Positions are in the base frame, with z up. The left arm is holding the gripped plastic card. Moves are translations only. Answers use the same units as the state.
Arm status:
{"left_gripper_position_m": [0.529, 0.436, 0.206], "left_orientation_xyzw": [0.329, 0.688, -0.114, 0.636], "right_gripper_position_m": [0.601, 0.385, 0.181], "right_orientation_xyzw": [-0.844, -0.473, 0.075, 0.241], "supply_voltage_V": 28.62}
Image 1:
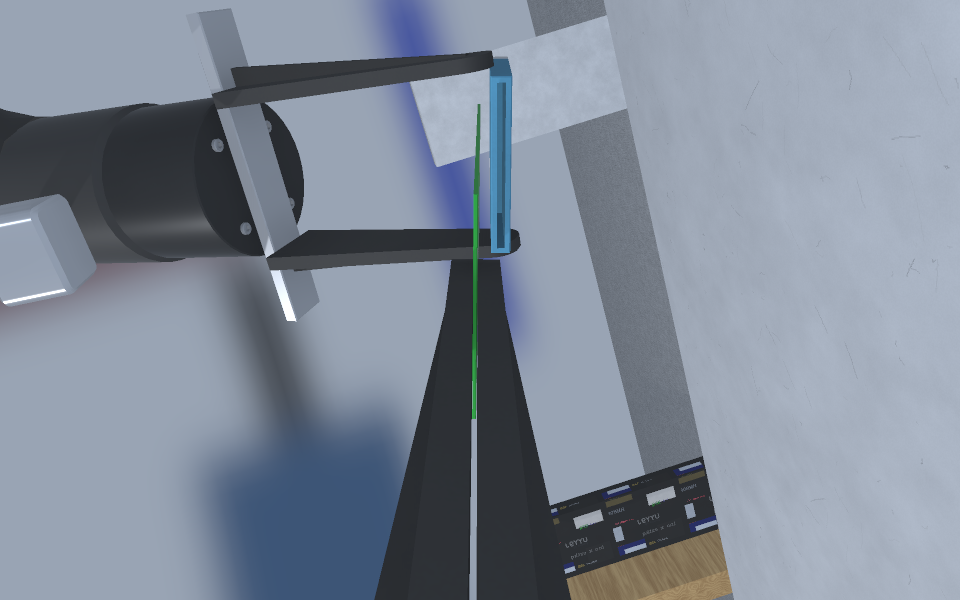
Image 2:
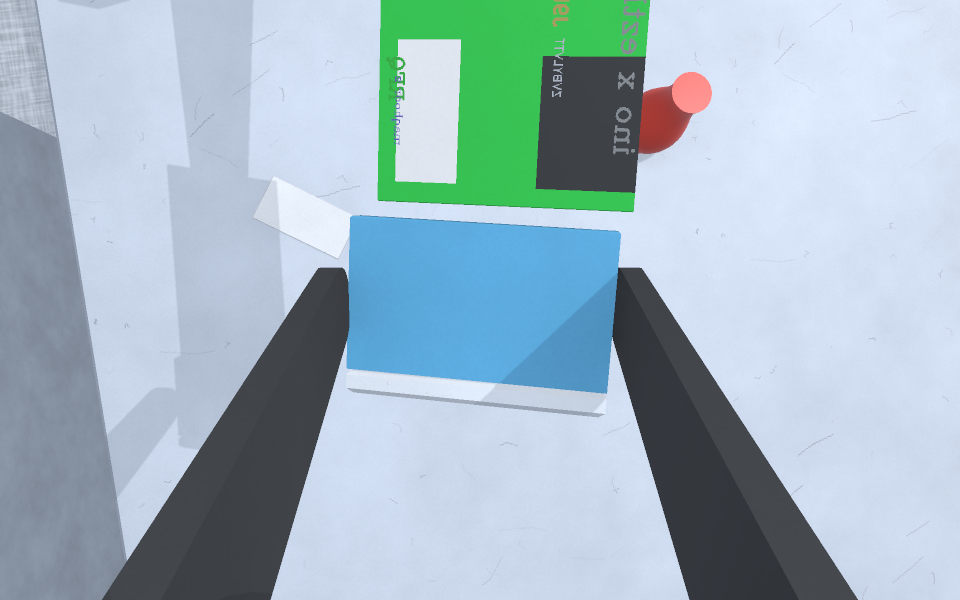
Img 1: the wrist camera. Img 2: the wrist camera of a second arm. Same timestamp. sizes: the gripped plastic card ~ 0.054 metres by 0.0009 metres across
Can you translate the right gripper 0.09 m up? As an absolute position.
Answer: [0.601, 0.385, 0.271]
